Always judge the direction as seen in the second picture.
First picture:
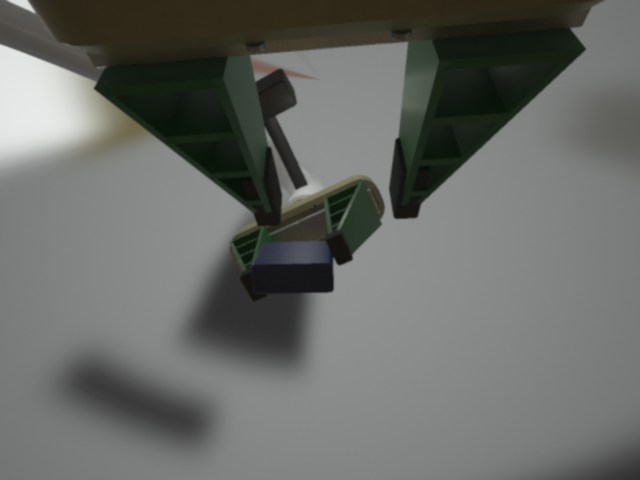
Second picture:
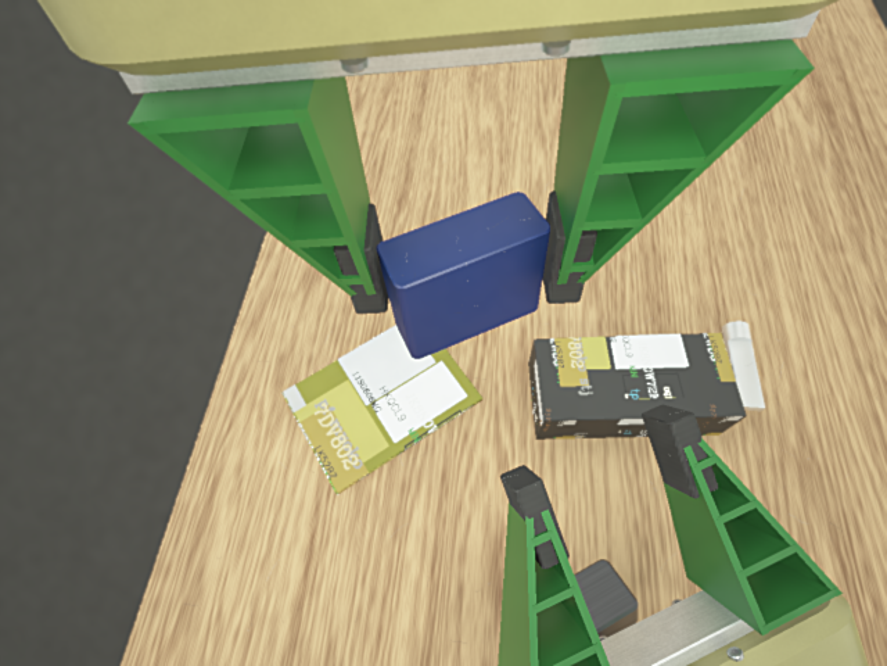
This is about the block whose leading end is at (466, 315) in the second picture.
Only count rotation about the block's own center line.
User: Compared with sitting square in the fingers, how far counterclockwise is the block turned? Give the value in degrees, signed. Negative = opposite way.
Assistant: +23
